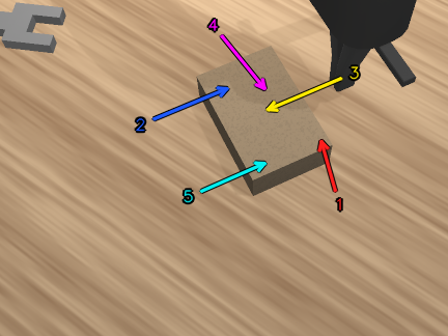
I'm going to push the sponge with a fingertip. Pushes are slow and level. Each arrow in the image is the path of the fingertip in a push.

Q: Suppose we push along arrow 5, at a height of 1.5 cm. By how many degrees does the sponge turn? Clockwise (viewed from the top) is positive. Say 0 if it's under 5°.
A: -17
